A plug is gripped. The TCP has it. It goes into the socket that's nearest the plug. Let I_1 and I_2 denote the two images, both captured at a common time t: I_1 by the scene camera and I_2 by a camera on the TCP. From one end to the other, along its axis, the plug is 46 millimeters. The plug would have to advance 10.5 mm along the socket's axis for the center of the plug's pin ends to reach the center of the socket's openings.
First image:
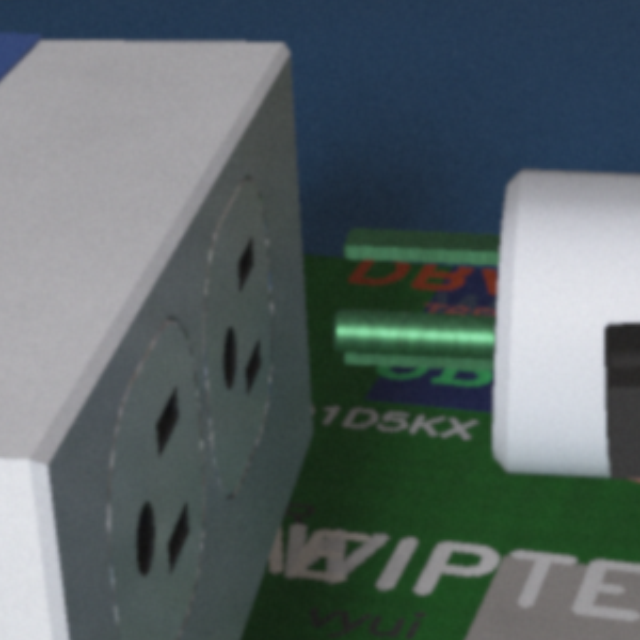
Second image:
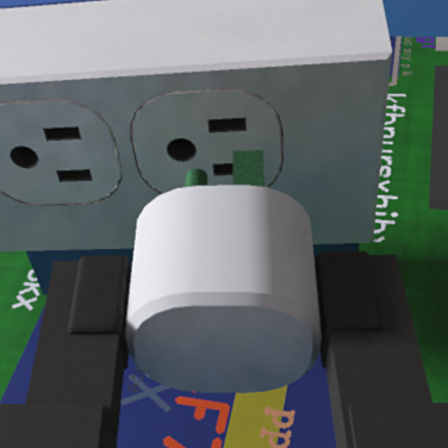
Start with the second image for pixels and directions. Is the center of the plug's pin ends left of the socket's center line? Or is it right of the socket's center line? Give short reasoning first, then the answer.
Tip at (223, 174), socket at (206, 148)
Gap along the axis ≈ 10.5 mm
Pushed straight in, it lands at (225, 144)
Its miss has a component of 18.5 px right
Scale that way ≈ 4.39 px/mm
Offset = 18.5 / 4.39 = 4.2 mm
Answer: right
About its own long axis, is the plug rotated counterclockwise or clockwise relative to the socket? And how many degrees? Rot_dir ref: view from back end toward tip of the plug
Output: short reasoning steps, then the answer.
Across its tip, its midline runs from (186, 175) to (261, 174)
Matched to the socket, that would run from (186, 177) to (261, 172)
So it's rolled about 4° clockwise
Answer: 4° clockwise
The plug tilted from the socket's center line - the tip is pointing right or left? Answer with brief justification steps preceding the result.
Tip at (223, 174)
30 mm back along its center line: (222, 282)
If it were straight, that would be at (216, 278)
The difference has a component of 6.4 px right
At about 5.24 px/mm, that's 6.4 / 5.24 = 1.2 mm
Its back end leans asin(1.2 / 30) = 2° that way, so its tip points left
Answer: left
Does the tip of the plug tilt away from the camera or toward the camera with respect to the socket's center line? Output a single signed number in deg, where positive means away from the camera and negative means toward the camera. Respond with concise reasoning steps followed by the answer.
Tip at (223, 174)
30 mm back along its center line: (222, 282)
If it were straight, that would be at (216, 278)
The difference has a component of 3.7 px away from the camera
At about 3.44 px/mm, that's 3.7 / 3.44 = 1.1 mm
Its back end leans asin(1.1 / 30) = 2° that way, so its tip points toward the camera
Answer: -2
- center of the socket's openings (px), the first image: (240, 335)
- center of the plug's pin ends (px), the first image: (340, 311)
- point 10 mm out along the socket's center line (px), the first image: (330, 337)
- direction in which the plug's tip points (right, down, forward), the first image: [-1.00, -0.05, 0.04]
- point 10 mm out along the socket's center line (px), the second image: (204, 177)
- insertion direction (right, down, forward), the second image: [0.10, -0.74, 0.66]
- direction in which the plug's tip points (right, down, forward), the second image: [0.06, -0.77, 0.64]
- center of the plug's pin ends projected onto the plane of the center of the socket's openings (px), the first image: (247, 309)
